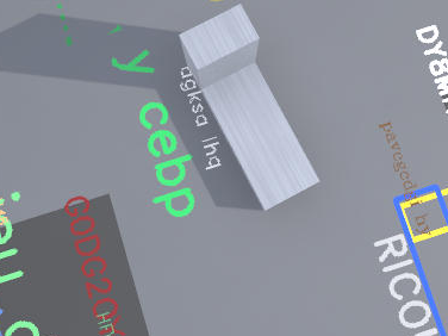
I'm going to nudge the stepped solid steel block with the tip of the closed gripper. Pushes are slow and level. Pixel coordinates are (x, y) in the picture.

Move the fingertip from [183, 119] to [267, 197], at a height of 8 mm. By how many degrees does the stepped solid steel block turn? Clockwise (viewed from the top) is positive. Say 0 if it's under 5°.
-6
